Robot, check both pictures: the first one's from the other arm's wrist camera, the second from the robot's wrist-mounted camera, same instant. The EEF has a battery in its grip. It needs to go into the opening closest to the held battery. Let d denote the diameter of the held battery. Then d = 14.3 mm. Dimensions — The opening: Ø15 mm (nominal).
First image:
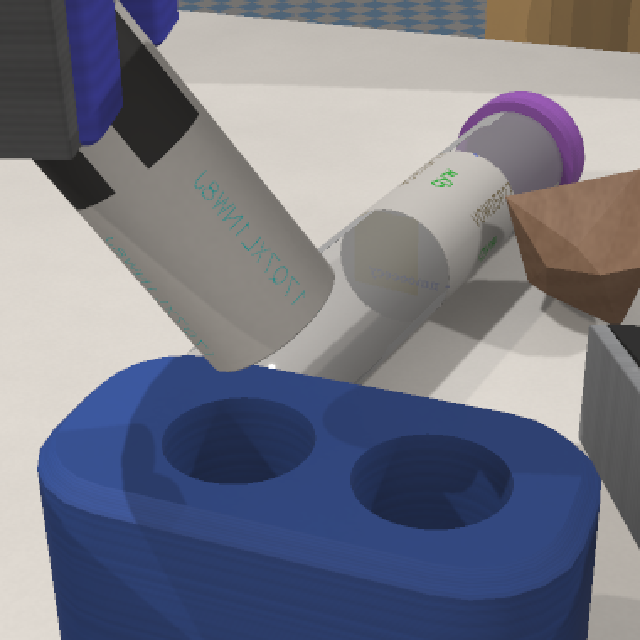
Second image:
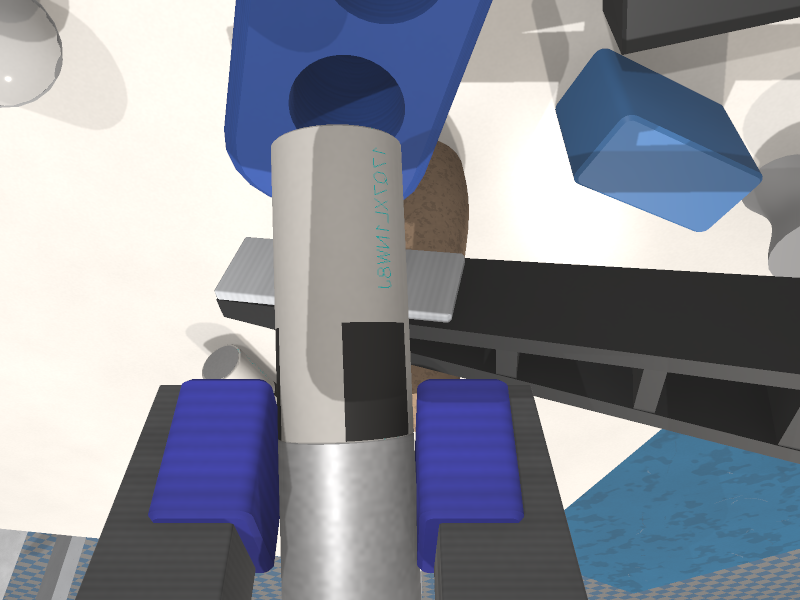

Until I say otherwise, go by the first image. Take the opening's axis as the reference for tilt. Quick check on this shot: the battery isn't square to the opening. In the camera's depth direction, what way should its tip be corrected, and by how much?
Away from the camera, 3.3°

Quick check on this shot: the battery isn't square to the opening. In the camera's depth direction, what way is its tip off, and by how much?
Toward the camera, 3.3°

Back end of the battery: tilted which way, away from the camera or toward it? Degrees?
Away from the camera, 3.3°

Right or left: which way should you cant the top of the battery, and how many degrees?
Right, 34.6 degrees

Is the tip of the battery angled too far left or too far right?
Too far right

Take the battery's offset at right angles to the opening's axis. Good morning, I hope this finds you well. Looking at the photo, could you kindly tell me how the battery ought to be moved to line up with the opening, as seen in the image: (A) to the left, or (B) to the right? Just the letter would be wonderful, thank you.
A

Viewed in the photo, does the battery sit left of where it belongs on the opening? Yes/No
No

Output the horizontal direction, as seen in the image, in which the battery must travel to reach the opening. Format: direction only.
left
